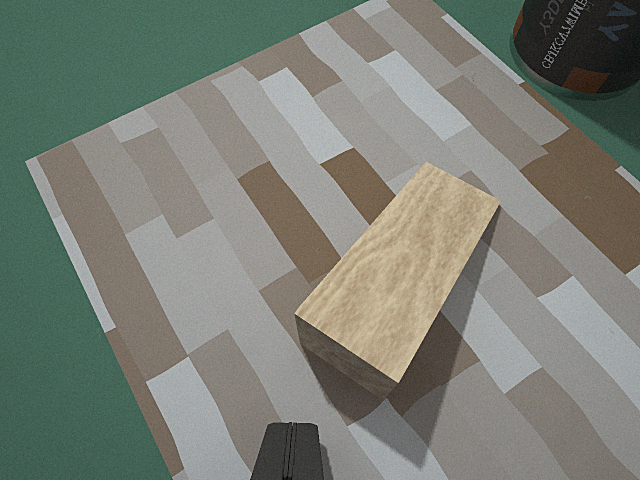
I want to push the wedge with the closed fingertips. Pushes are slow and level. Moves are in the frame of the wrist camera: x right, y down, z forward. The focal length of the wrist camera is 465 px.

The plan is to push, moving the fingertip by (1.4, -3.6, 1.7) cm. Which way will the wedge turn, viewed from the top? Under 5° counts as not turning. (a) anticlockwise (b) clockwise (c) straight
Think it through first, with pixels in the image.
The push goes from (292, 427) to (333, 308).
In the image, it goes mostly up.
The center of mass is at (393, 284). Projected to the push's height, it's at (391, 289).
The push's line passes left of the center of mass.
Pushing up, left of the center of mass, turns it clockwise.
Answer: b
